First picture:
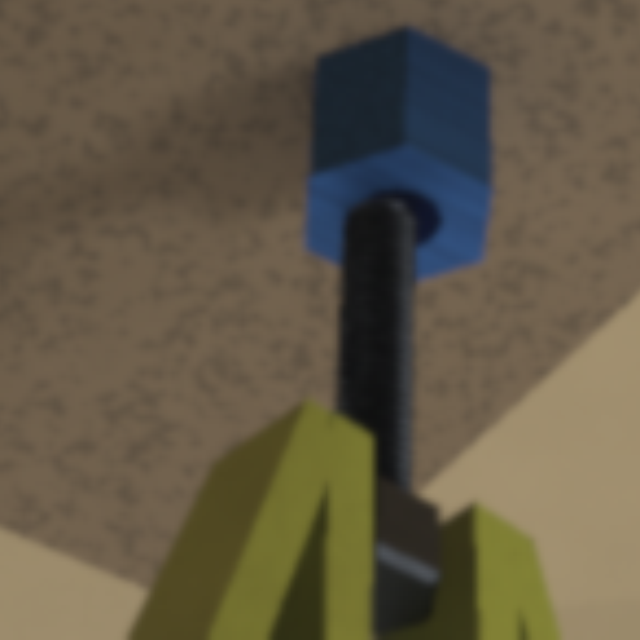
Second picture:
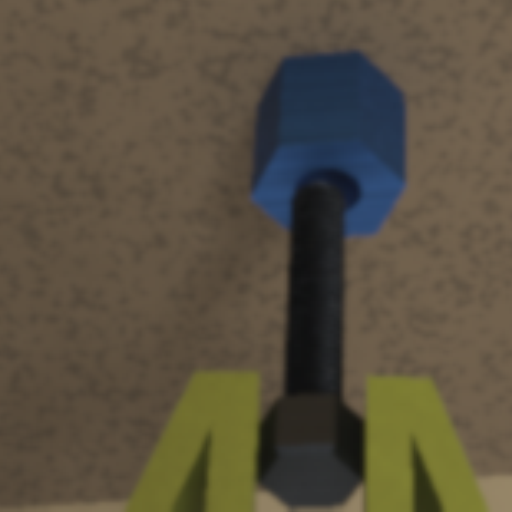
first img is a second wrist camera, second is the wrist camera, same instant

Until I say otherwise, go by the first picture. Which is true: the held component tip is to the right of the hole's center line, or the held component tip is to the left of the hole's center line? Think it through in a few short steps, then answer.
Tip at [379, 222], hole at [397, 219]
Gap along the axis ≈ 0.1 mm
Pushed straight in, it lands at [379, 219]
Its miss has a component of 18.2 px to the left
Scale that way ≈ 18.86 px/mm
Offset = 18.2 / 18.86 = 1.0 mm
Answer: left
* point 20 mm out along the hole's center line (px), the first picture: [390, 547]
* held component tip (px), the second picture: [318, 200]
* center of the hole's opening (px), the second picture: [328, 191]
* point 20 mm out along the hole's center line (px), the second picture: [322, 436]
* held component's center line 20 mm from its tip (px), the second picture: [311, 445]
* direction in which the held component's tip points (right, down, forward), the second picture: [0.02, -0.57, 0.82]
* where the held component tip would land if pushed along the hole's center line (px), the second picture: [318, 198]
